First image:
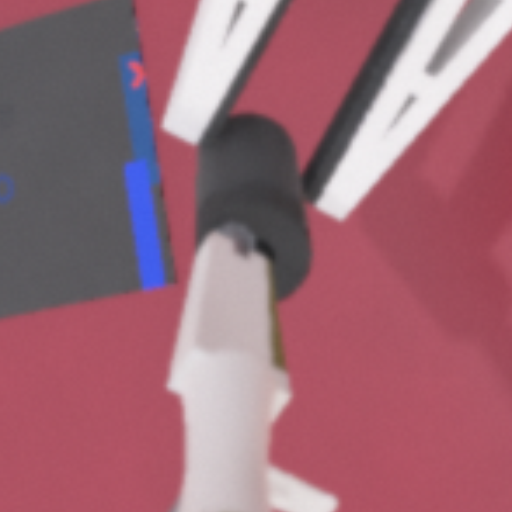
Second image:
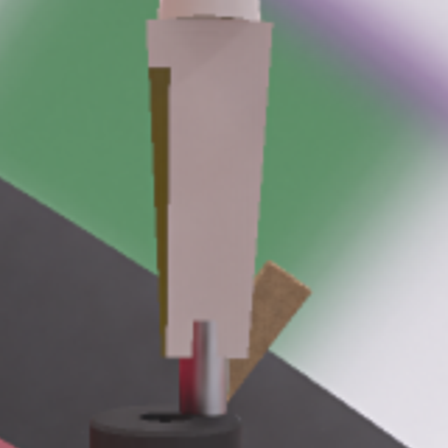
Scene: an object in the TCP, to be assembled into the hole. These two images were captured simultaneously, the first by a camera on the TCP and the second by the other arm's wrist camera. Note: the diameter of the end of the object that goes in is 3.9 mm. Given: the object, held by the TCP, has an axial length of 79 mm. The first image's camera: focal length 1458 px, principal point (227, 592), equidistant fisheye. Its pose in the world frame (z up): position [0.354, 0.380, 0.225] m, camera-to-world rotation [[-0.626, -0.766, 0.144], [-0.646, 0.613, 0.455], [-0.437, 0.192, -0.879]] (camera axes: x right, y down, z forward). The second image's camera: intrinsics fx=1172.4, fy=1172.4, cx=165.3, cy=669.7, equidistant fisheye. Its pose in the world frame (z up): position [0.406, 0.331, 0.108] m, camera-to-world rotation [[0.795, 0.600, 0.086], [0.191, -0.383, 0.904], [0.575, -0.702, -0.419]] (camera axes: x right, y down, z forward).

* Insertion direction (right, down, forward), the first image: [-0.01, -0.60, 0.80]
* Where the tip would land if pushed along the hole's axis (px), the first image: (233, 237)
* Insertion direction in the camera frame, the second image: [0.00, 0.92, 0.39]
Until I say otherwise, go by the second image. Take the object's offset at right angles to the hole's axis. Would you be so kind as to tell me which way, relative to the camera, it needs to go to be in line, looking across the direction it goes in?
Away from the camera
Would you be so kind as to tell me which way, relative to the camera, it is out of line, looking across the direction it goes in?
Toward the camera
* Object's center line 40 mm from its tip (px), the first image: (227, 441)
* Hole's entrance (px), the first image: (253, 257)
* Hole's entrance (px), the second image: (165, 417)
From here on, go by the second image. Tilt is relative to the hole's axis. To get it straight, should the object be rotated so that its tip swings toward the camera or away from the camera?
Away from the camera
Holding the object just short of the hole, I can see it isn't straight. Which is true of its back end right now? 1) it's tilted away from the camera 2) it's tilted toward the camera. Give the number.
1
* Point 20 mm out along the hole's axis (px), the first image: (260, 341)
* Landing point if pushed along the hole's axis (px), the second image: (203, 419)
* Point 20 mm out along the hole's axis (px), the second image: (165, 175)
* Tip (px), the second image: (203, 412)
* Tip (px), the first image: (233, 239)
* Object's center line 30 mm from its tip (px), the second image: (208, 47)
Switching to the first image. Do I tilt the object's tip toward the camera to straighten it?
No.
